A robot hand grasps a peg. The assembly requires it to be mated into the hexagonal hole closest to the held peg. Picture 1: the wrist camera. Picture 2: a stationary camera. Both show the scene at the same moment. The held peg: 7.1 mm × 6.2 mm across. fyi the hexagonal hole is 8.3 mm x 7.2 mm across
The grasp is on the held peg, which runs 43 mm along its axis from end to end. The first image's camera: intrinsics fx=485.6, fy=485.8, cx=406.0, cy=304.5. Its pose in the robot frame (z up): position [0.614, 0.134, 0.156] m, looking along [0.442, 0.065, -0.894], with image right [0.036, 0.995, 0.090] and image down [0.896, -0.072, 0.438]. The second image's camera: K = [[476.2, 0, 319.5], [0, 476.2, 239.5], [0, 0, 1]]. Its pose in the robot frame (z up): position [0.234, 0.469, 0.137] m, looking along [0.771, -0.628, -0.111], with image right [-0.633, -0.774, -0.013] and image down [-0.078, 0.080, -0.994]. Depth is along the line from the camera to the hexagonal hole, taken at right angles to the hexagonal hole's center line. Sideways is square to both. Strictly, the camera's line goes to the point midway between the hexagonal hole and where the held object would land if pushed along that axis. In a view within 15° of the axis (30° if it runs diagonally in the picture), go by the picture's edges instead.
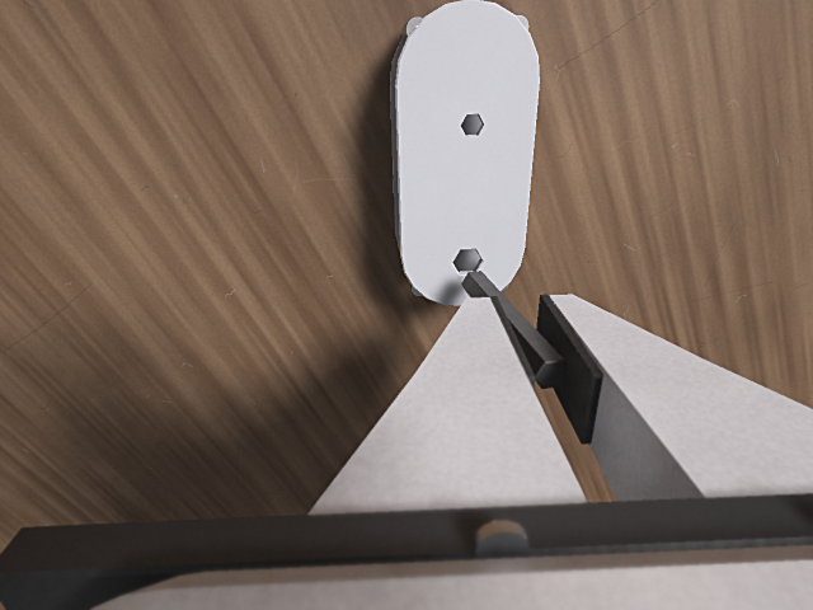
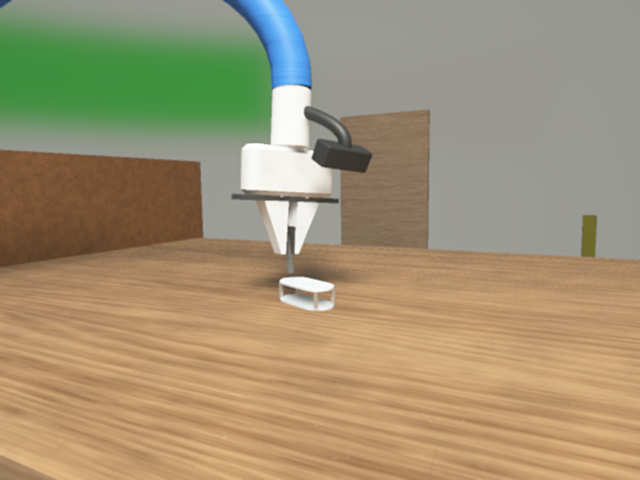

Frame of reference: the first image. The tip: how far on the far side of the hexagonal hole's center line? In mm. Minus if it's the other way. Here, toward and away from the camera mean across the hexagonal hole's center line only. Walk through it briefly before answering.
The first image: tip at [473, 282], hexagonal hole at [467, 262]
The second image: tip at [290, 273], hexagonal hole at [292, 279]
Let g be the gap along the axis, d the offset away from the first image's camera, and s the offset to the right in the first image
s ≈ -1.0 mm
In the first image it looks 5.2 mm out along the axis: 0.41 g + 0.91 d + 0.01 s = 5.2
In the second image it looks 7.7 mm out along the axis: 0.98 g + 0.09 d - 0.17 s = 7.7
Solving: g = 7.5 mm, d = 2.4 mm
So: +2.4

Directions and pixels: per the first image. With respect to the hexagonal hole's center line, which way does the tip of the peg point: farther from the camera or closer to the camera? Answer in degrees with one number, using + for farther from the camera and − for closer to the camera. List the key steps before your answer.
If it were straight, the peg would be seen about 27° from end-on
It's seen about 31° from end-on
Its back end leans 31 - 27 = 4° farther from the camera, so its tip points closer to the camera
So: -4

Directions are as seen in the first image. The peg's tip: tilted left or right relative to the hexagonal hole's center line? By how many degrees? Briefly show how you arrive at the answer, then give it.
Tip at [473, 282]
30 mm back along its center line: [522, 339]
If it were straight, that would be at [505, 339]
The difference has a component of 15.5 px right
At about 4.89 px/mm, that's 15.5 / 4.89 = 3.2 mm
Its back end leans asin(3.2 / 30) = 6° that way, so its tip points left
So: Left, 6°
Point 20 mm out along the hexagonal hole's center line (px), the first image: [484, 292]
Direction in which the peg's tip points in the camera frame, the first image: [-0.22, -0.44, 0.87]
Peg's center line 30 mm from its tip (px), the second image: [287, 247]
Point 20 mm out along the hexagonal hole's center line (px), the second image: [292, 262]
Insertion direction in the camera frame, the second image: [0.01, 0.99, 0.11]
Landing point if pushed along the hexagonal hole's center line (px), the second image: [291, 279]
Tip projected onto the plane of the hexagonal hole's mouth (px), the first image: [468, 271]
